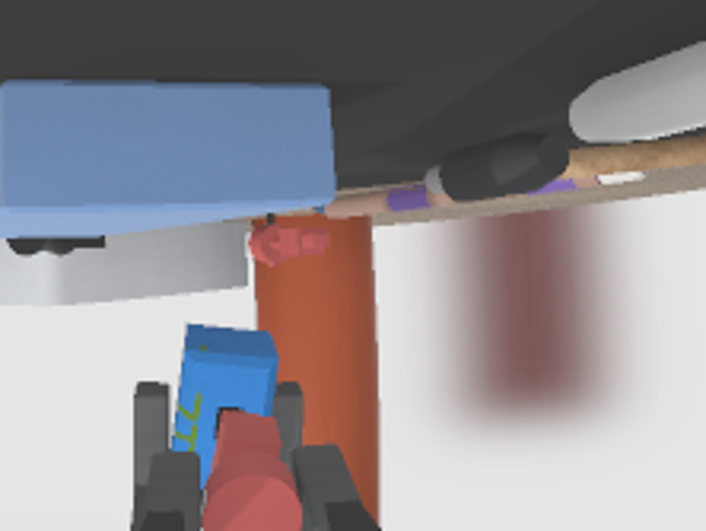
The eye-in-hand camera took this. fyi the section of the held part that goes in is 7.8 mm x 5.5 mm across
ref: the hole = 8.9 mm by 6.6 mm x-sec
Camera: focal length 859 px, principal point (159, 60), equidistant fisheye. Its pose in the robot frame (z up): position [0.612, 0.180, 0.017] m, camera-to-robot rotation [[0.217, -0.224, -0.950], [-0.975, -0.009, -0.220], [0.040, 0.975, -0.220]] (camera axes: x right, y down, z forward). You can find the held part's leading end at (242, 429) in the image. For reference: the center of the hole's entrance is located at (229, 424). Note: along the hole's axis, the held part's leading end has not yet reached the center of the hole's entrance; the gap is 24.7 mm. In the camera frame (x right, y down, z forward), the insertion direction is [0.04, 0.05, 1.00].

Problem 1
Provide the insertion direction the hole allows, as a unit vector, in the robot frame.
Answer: [-0.95, -0.26, -0.17]

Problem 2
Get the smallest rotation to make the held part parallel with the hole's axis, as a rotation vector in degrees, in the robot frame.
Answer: [0, 0, -1]

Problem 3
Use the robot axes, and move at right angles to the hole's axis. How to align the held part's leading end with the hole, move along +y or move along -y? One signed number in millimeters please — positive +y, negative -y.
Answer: 1.4

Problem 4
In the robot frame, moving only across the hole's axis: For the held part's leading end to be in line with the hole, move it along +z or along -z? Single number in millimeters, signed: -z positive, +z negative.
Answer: -8.4

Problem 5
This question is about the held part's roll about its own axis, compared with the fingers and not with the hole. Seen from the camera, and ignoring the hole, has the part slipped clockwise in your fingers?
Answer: Yes

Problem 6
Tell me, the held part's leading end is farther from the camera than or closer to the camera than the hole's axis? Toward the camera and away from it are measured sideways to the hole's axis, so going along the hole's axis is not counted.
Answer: Closer

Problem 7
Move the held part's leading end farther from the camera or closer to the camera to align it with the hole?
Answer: Farther

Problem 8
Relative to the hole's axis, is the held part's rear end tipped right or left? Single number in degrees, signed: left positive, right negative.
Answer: 1

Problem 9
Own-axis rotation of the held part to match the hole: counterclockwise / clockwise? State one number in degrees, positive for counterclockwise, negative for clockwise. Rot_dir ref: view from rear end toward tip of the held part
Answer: 3

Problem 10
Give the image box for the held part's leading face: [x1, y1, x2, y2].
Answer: [225, 409, 259, 447]

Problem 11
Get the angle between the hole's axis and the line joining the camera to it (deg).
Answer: 21

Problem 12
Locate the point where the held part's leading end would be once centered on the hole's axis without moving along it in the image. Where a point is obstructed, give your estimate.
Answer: (234, 466)

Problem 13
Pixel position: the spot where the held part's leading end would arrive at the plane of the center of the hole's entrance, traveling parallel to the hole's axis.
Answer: (236, 390)

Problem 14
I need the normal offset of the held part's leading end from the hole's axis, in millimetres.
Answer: 8.7
